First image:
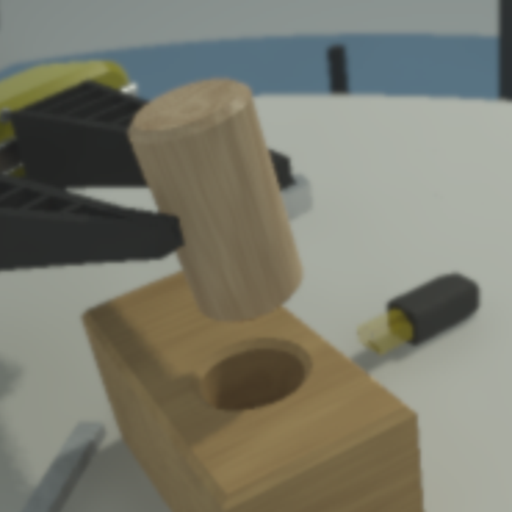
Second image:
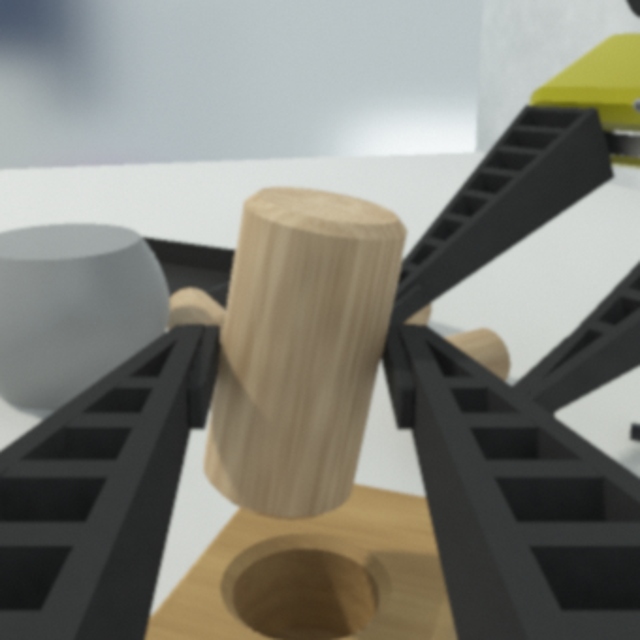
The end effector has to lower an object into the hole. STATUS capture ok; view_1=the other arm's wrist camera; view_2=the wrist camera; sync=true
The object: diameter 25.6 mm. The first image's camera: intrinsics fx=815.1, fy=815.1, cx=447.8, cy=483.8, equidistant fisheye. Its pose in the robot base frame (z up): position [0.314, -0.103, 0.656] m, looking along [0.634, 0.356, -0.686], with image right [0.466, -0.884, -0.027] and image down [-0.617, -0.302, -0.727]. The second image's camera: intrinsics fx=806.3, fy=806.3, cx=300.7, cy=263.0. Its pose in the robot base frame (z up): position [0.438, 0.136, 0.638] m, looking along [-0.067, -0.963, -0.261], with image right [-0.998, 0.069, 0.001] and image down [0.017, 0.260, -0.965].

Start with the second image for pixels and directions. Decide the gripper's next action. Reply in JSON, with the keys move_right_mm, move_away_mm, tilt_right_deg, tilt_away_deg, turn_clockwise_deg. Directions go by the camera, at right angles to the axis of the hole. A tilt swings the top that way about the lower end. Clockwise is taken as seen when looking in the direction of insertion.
{"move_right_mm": 5.0, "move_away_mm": -0.3, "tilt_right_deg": -10, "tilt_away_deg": 1, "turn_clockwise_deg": 0}
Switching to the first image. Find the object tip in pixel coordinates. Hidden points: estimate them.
x=251, y=291
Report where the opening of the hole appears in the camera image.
x=250, y=372
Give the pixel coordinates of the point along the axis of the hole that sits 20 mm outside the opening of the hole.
x=235, y=300
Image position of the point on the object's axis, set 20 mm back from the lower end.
x=226, y=219
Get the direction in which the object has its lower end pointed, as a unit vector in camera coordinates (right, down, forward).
[0.13, 0.62, 0.77]
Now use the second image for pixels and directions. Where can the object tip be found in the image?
x=276, y=481
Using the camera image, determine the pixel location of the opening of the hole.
x=305, y=582
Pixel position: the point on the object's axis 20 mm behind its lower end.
x=296, y=373
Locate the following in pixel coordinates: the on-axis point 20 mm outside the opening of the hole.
x=306, y=480
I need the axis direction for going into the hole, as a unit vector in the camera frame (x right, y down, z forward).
[0.00, 0.97, 0.26]
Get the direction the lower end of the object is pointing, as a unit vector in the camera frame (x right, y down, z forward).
[-0.17, 0.95, 0.27]
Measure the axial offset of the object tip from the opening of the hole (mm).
19.8 mm
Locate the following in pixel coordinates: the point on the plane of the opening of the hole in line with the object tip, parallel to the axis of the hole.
x=277, y=582
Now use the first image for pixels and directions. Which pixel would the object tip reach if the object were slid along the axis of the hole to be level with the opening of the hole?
x=265, y=361
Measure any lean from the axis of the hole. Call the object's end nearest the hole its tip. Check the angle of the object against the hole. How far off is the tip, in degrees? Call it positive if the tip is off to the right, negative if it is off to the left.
+8°
